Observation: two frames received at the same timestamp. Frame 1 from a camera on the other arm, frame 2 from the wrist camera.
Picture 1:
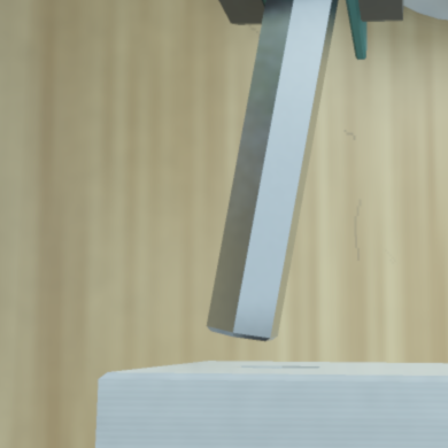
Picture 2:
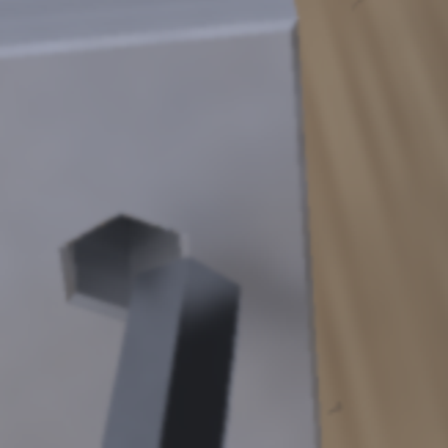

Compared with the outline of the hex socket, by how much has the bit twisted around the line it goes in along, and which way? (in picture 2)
Clockwise, 5.8°.

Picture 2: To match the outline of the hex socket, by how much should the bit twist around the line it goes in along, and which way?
Anticlockwise, 5.8°.

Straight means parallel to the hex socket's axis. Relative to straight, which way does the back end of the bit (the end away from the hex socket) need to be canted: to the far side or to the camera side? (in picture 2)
Far side

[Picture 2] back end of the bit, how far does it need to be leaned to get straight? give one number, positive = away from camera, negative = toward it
+4.1°

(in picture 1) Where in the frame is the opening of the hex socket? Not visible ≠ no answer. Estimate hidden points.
x=278, y=366

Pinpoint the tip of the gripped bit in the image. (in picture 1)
x=242, y=335

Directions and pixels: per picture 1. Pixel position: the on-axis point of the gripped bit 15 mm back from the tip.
x=273, y=162

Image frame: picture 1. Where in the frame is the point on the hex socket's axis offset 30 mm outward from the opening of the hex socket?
x=284, y=27

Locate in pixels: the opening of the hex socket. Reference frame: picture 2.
x=127, y=269

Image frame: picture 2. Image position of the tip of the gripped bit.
x=188, y=299

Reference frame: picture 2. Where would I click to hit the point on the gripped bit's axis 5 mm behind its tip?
x=177, y=368

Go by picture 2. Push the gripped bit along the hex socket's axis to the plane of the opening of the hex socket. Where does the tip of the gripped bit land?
x=185, y=264

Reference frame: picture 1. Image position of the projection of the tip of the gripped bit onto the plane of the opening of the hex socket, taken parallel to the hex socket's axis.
x=241, y=366
